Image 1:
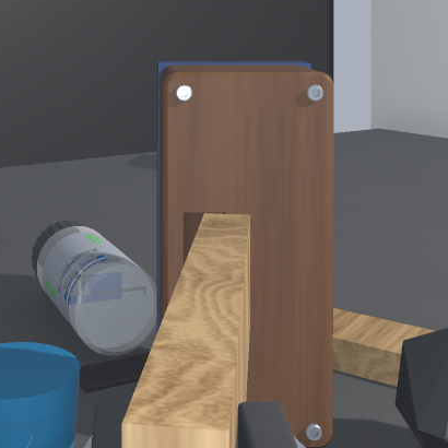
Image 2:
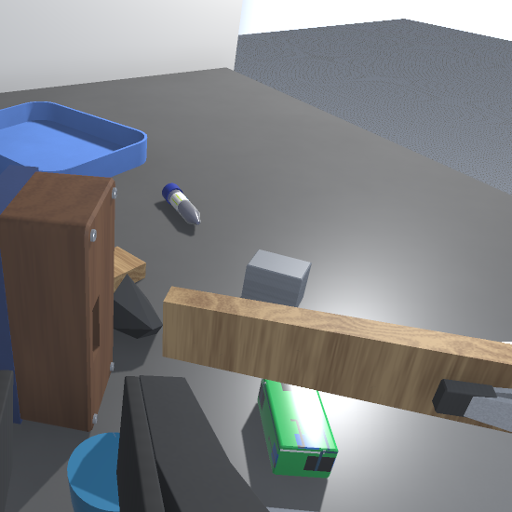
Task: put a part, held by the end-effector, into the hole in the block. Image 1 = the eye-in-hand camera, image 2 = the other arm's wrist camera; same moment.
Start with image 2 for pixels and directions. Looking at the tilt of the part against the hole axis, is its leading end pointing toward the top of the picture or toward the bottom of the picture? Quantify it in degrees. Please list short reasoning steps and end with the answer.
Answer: Leading end at (166, 321)
50 mm back along its center line: (303, 348)
If it were straight, that would be at (302, 340)
The difference has a component of 7.8 px toward the bottom of the picture
At about 2.76 px/mm, that's 7.8 / 2.76 = 2.8 mm
Its rear end leans asin(2.8 / 50) = 3° that way, so its leading end points toward the top of the picture
So: Up, 3°

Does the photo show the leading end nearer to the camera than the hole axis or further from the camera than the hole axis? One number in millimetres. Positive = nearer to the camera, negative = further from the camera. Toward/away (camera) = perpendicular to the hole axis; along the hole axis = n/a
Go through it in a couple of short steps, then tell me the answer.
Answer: Image 2: leading end at (166, 321), hole at (96, 329)
Image 1: leading end at (227, 270), hole at (204, 262)
Let g be the gap along the axis, d the offset away from image 2's camera, and s the offset downward in image 2
s ≈ -6.9 mm
In image 2 it looks 26.8 mm out along the axis: 0.98 g + 0.19 d = 26.8
In image 1 it looks 3.1 mm out along the axis: 0.29 g + 0.77 d + 0.56 s = 3.1
Solving: g = 27.6 mm, d = -1.4 mm
So: +1.4

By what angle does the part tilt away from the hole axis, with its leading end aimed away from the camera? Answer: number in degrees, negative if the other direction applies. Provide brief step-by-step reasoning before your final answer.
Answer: If it were straight, the part would be seen about 86° from end-on
It's seen about 77° from end-on
Its rear end leans 86 - 77 = 9° nearer to the camera, so its leading end points further from the camera
So: +9
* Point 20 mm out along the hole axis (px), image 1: (210, 286)
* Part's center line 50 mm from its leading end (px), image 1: (214, 340)
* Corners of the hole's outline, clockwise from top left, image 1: (183, 212), (225, 212), (225, 312), (182, 312)
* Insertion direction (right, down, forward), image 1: [0.00, -0.02, 1.00]
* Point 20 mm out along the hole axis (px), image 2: (145, 336)
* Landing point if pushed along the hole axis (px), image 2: (97, 312)
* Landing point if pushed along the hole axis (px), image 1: (215, 239)

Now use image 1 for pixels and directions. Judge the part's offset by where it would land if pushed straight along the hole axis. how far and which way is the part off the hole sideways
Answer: 4.9 mm right
